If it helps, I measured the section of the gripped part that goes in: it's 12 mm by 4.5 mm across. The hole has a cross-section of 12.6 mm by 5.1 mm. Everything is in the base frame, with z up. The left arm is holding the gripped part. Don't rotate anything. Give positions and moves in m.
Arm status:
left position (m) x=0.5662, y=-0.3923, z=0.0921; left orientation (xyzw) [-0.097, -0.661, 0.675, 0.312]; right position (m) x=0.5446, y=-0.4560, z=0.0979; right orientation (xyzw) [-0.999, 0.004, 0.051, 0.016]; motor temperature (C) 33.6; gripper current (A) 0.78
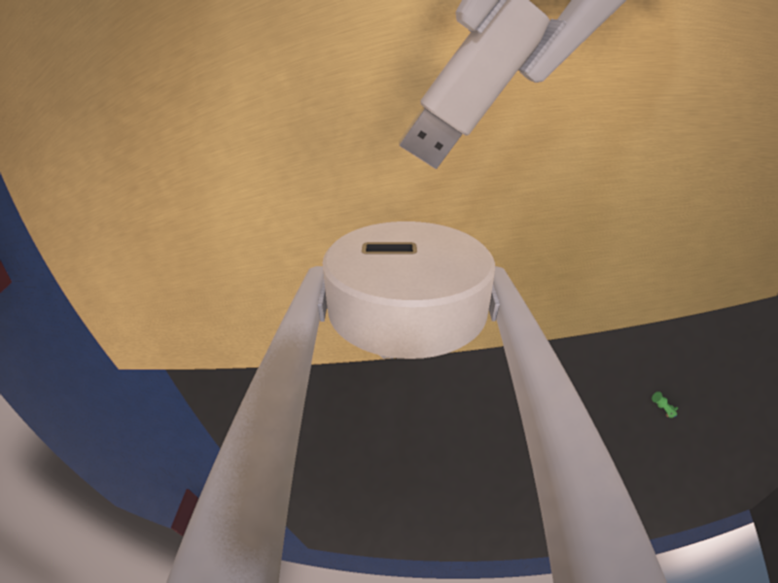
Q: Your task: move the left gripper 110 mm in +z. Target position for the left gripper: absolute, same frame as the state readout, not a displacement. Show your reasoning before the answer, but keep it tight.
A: Now at x=0.5662, y=-0.3923, z=0.0921
Move by x=0.0000, y=0.0000, z=0.1100
x: 0.5662 + 0.0000 = 0.5662
y: -0.3923 + 0.0000 = -0.3923
z: 0.0921 + 0.1100 = 0.2021
So: x=0.5662, y=-0.3923, z=0.2021
